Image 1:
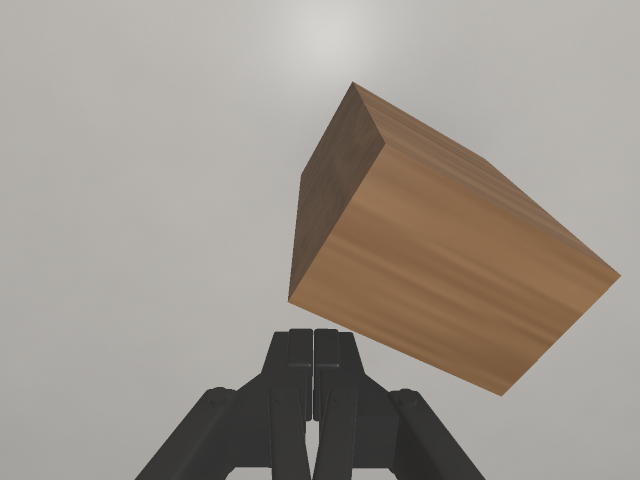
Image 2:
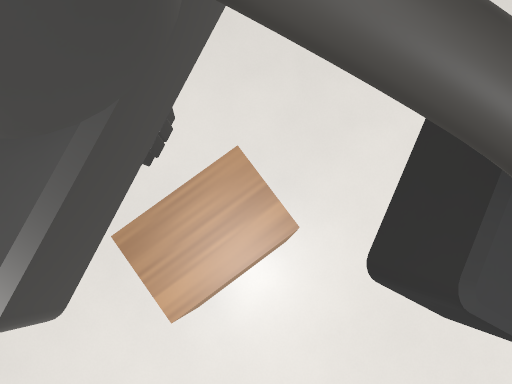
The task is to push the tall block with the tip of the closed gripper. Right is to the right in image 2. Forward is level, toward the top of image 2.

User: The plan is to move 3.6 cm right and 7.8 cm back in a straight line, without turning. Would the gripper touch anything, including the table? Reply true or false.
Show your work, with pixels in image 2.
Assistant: Path of the gripper's tip: (143, 132) to (229, 331)
Height above the table: 4.3 cm to 4.3 cm
After 1.3 cm, a finger hits the tall block at (129, 225).
Answer: true
